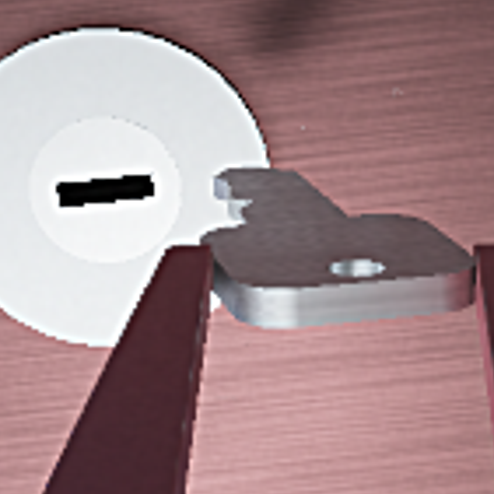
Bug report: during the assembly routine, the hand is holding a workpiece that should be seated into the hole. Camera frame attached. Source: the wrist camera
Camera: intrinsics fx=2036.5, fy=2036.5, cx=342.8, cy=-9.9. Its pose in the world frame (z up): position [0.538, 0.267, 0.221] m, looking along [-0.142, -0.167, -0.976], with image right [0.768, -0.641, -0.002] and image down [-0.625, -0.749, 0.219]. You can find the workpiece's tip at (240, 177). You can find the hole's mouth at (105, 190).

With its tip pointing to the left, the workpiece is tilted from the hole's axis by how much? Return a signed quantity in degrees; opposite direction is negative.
+15
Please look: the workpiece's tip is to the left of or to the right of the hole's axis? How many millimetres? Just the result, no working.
11.7 mm right
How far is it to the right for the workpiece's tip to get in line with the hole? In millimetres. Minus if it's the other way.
-11.7
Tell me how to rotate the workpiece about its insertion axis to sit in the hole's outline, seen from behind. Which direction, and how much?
Counterclockwise, 7 degrees
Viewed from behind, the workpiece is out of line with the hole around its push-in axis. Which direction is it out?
Clockwise
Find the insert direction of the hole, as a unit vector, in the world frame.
[0.00, 0.00, -1.00]
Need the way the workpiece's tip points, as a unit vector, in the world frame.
[-0.27, 0.12, -0.96]
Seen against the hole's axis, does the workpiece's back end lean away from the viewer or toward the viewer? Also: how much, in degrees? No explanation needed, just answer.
9° toward
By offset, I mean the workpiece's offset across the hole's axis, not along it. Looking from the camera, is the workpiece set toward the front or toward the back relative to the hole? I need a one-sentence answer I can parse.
It is set toward the front.
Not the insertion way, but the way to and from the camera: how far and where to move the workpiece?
9.2 mm farther from the camera
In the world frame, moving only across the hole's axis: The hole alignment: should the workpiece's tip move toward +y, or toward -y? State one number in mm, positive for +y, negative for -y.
+4.4
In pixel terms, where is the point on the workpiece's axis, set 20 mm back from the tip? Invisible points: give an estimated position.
(298, 232)
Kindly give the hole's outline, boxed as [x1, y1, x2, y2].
[55, 172, 155, 208]
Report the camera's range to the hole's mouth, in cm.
19.8 cm
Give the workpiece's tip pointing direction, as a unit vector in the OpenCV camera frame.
[-0.28, -0.13, 0.95]
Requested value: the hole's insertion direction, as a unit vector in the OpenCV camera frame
[0.00, -0.22, 0.98]
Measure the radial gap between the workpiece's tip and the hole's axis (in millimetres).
14.9
